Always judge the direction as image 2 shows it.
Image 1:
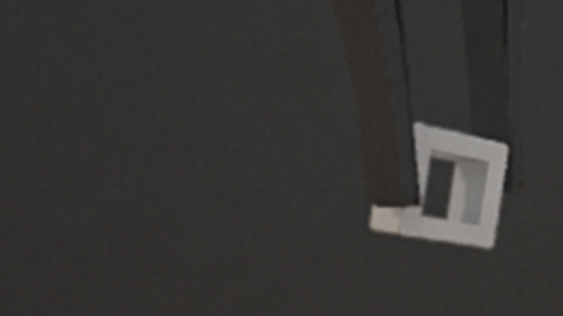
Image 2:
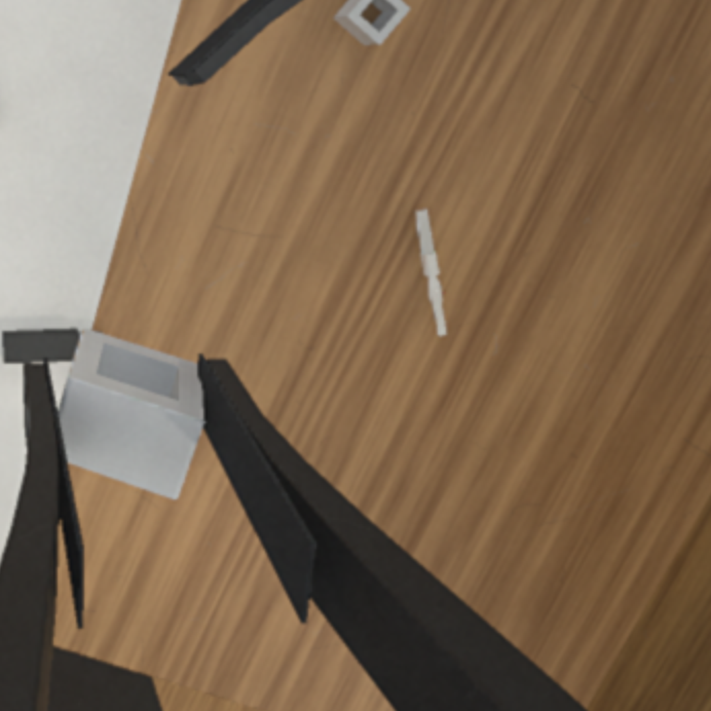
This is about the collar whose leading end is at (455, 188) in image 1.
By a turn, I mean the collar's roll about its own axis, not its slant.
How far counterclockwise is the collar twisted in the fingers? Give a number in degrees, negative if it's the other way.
-15
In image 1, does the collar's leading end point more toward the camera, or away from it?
toward
